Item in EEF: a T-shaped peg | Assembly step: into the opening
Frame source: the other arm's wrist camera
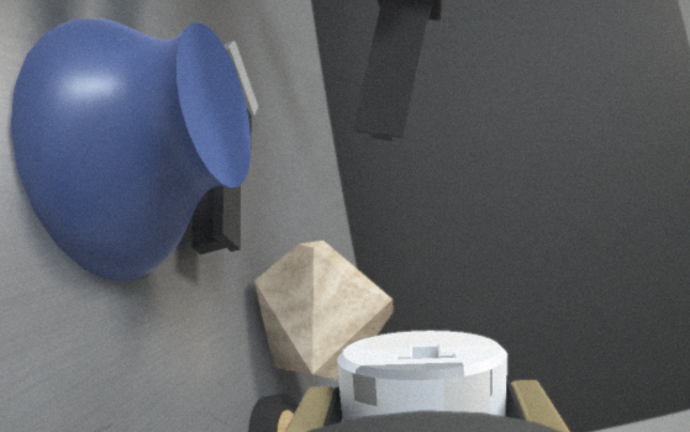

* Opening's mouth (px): [424, 350]
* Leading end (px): [381, 136]
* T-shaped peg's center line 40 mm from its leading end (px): [404, 22]
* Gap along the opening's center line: 65 mm
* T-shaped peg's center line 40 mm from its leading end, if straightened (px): [379, 24]
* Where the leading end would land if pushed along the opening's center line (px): [388, 337]
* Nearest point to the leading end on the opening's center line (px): [418, 121]

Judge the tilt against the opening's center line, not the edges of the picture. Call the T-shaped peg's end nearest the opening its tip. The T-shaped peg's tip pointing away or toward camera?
away

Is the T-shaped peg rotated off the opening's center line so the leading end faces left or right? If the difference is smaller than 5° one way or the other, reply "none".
Left

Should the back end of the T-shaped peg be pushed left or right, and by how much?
Left, 11.7°

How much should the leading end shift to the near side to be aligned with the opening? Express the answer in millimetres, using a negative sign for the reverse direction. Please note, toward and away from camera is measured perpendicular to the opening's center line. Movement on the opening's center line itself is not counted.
19
